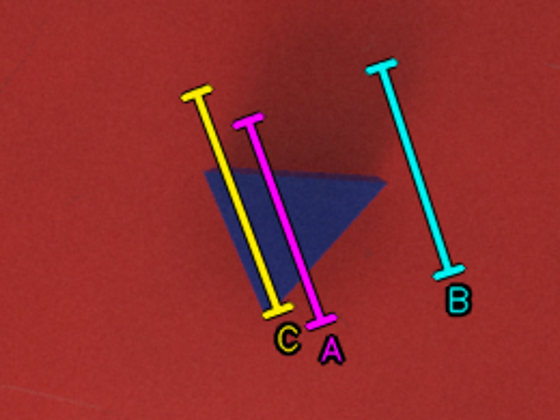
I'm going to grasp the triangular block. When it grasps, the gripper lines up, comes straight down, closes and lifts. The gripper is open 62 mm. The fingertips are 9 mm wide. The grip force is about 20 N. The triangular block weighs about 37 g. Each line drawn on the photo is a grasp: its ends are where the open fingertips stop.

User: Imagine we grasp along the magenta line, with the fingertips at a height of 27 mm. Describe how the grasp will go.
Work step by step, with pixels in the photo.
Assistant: Open fingertips: (248, 120) and (321, 321)
Way in: clear.
The fingers overlap it by 14 mm from their tips.
Width at the pads: 32 mm
Once gripped, the pads press on it about 25° from head-on.
Weight: about 37 g
Center of mass: (287, 218), 1 mm horizontally from the middle of where it's gripped
The pads can hold that.
Answer: It's held firmly, and lifts cleanly.
